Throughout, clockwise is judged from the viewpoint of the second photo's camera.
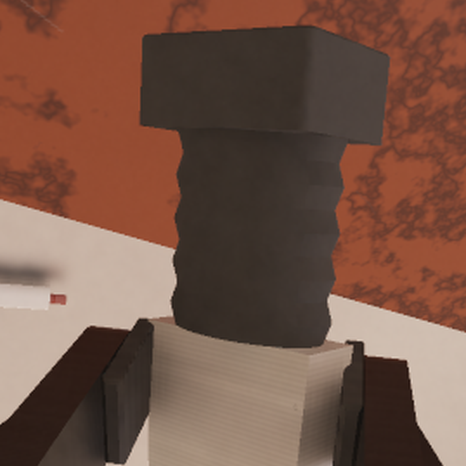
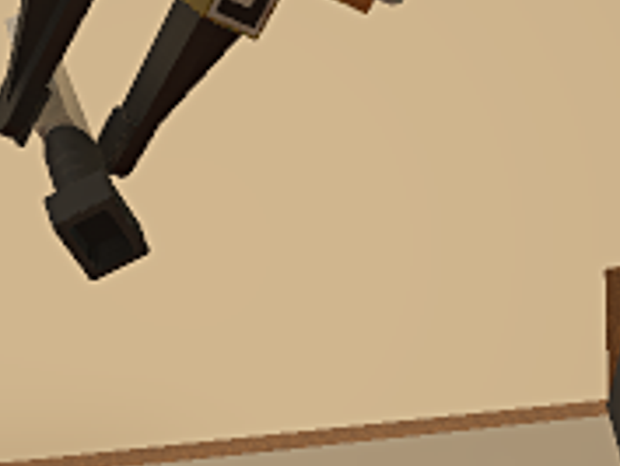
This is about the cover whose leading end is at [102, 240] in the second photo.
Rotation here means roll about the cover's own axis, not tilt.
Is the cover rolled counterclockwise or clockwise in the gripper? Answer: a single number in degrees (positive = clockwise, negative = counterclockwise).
+31.8
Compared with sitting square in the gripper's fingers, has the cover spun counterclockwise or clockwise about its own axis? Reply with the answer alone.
clockwise
